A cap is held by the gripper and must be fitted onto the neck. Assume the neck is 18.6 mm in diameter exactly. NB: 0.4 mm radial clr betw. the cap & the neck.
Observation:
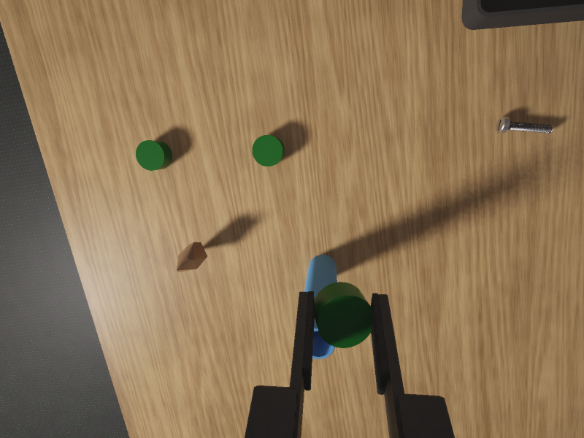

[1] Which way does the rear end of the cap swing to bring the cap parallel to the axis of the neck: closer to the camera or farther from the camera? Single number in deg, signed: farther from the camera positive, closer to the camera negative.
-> 0
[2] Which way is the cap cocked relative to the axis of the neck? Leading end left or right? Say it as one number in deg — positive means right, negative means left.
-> -11
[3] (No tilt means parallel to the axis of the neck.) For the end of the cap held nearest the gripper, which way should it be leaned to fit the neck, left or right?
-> left
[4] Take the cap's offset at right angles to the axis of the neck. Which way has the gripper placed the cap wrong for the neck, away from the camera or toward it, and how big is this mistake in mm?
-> Toward the camera, 32 mm.
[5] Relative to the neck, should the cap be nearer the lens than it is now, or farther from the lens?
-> Farther
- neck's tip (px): (317, 344)
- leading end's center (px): (338, 306)
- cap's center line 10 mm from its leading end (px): (344, 318)
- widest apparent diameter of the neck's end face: 36 px
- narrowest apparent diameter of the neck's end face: 31 px
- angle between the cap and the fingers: 27°
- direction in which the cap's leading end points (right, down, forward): [-0.11, -0.22, 0.97]
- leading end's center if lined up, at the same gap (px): (316, 367)
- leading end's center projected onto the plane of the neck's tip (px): (338, 288)
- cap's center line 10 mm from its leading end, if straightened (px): (339, 318)
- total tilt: 11°
